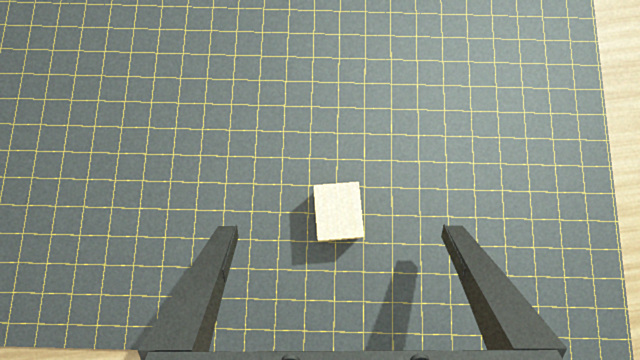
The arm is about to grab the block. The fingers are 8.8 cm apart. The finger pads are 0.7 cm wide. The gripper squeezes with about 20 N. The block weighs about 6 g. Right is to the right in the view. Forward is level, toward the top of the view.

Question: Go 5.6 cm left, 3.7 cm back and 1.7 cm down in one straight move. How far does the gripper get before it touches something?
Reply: All the way
